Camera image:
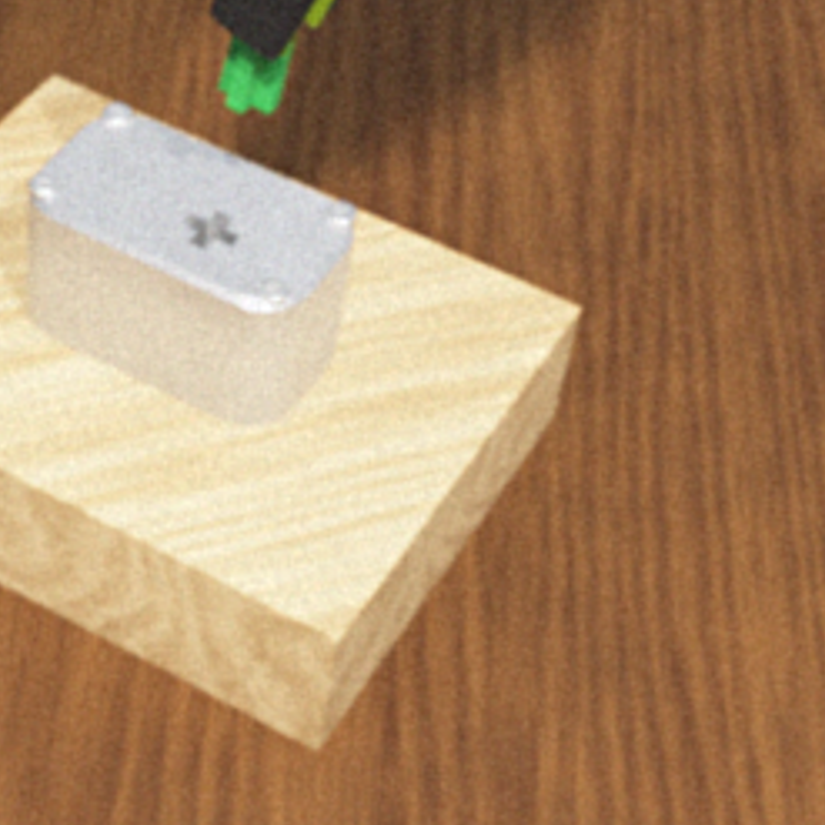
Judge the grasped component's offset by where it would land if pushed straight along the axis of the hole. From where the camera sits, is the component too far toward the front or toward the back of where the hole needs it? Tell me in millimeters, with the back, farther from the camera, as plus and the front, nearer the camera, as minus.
+4.9 mm
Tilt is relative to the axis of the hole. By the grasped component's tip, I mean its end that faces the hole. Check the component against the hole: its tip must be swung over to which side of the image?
Right
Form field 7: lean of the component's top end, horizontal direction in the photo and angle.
Right, 6°
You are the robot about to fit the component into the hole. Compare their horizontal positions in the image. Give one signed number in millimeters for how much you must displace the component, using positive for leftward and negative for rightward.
+4.4 mm
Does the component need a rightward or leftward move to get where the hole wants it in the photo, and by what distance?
Leftward, 4.4 mm
